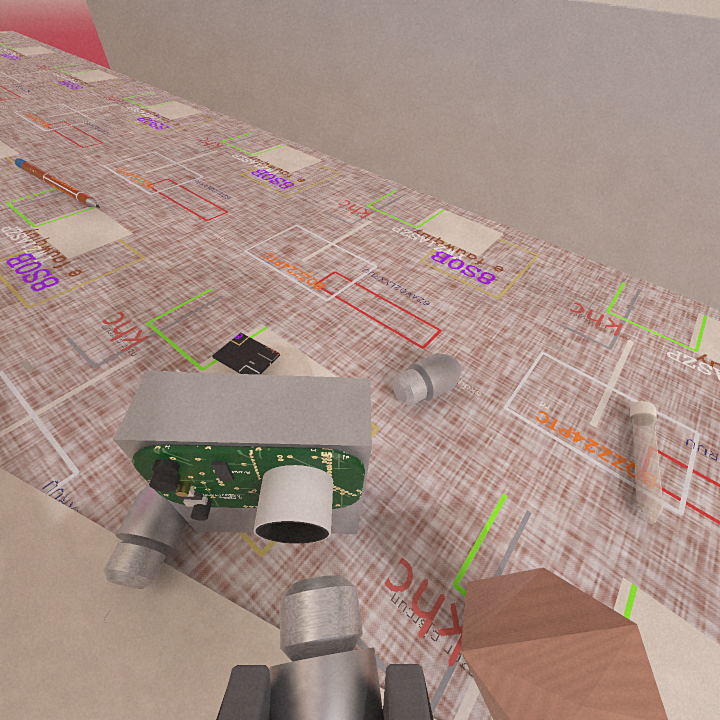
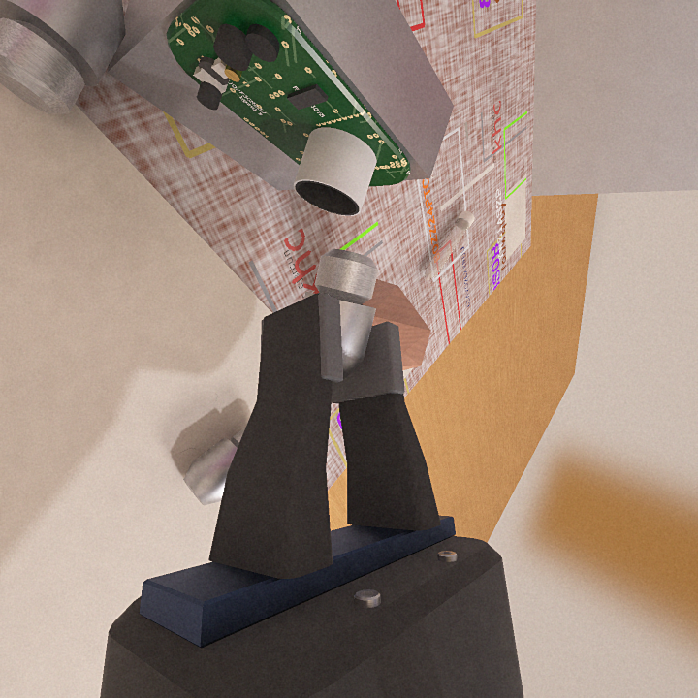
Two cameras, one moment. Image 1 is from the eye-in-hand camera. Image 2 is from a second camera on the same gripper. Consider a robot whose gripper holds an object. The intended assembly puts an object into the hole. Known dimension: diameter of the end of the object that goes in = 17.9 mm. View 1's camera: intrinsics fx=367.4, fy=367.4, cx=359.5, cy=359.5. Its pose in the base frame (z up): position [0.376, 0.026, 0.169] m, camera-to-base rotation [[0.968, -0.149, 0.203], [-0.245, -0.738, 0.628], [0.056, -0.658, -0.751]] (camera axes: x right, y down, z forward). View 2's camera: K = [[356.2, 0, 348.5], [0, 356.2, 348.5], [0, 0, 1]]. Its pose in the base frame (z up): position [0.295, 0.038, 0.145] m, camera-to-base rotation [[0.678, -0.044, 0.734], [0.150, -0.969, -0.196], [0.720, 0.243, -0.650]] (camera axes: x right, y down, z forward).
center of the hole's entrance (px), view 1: [292, 533]
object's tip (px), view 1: [318, 581]
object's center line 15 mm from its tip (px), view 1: [323, 663]
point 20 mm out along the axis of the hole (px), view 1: [282, 621]
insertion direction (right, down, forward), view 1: [0.00, -0.75, 0.66]
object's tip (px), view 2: [351, 254]
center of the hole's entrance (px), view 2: [327, 199]
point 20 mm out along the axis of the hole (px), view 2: [306, 262]
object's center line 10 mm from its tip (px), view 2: [344, 287]
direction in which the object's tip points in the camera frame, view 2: [0.23, -0.96, -0.14]
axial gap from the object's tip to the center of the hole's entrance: 1.33 cm
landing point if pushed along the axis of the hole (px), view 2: [365, 212]
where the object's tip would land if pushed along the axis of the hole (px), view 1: [321, 523]
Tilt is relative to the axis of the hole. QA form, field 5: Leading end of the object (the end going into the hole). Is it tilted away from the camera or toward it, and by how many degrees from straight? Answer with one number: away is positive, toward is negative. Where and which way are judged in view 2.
-7°
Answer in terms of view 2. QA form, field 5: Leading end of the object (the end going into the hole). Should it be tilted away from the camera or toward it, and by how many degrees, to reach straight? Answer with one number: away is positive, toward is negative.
7°
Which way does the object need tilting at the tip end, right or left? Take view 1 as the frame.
Right
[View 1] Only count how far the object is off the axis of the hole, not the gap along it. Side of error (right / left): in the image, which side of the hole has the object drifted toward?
Right
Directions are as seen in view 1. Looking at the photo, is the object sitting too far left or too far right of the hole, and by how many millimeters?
Too far right, 7.6 mm
